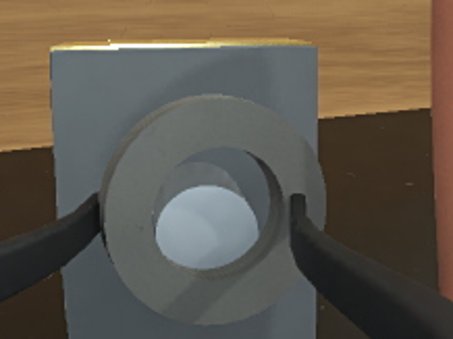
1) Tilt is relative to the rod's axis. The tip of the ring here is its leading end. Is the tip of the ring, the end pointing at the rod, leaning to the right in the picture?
No
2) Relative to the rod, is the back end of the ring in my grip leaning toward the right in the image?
Yes
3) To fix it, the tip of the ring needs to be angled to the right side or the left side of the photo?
It needs to be angled to the right side.
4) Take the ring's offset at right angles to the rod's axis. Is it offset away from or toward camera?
Toward
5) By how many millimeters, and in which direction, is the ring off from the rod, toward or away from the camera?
8 mm toward the camera
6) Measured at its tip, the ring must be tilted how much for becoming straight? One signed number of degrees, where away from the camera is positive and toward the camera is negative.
+3°
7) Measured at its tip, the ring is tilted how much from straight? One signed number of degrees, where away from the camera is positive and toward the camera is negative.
-3°
